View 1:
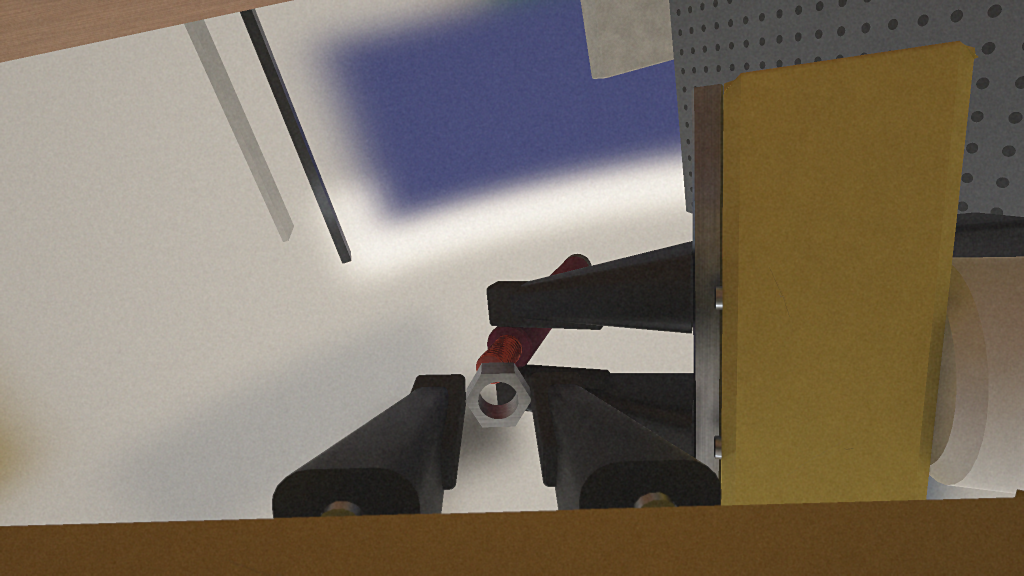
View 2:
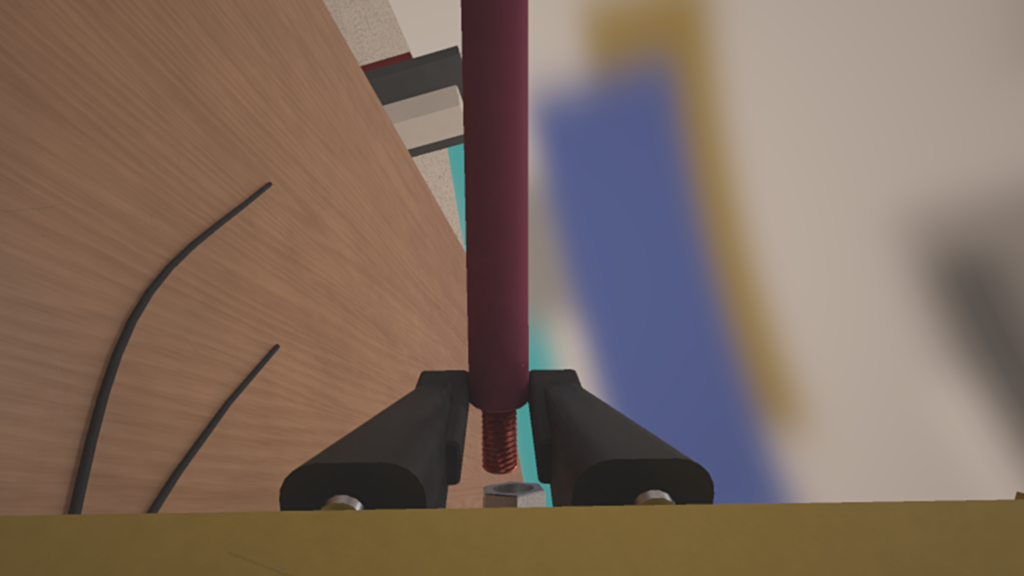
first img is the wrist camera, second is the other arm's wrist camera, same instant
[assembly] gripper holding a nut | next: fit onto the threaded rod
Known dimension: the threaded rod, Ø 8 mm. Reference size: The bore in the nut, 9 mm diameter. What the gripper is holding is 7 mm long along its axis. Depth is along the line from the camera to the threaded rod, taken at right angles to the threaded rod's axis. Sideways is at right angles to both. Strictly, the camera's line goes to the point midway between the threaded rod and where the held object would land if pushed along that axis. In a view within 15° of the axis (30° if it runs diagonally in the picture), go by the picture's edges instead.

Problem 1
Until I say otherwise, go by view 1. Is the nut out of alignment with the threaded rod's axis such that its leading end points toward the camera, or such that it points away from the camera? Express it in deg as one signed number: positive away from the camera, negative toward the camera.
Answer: 12
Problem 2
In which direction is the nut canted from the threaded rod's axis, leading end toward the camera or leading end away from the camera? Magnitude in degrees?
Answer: away, 12°
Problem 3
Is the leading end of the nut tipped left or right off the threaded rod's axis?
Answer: left
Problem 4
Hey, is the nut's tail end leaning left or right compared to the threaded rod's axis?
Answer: right
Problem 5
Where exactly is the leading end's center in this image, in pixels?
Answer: [498, 387]
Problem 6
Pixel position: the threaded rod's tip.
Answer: [490, 369]
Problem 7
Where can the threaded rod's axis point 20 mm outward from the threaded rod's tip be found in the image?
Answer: [457, 407]
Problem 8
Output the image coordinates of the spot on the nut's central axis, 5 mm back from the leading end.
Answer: [498, 397]
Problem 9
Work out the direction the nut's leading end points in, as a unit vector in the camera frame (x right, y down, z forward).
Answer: [-0.03, -0.23, 0.97]
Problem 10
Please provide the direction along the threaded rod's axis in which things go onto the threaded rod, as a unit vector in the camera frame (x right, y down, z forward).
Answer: [0.29, -0.24, 0.93]
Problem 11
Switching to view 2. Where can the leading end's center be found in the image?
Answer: [513, 488]
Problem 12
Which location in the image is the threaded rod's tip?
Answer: [499, 466]
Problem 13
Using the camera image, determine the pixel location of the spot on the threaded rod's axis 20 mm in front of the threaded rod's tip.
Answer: [500, 547]
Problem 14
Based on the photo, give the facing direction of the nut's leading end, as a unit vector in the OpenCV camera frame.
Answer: [-0.03, -0.98, 0.18]
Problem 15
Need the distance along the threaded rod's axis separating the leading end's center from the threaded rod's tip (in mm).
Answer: 3.6 mm
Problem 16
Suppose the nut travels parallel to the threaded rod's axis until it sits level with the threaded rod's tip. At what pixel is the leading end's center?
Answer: [513, 472]
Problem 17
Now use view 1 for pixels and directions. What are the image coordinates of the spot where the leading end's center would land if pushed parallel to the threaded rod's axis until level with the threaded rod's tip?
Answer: [502, 381]
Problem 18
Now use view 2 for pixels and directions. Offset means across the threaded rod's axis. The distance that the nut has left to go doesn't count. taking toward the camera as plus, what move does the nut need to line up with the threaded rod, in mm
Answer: -2.9 mm
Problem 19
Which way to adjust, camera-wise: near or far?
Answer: Far.
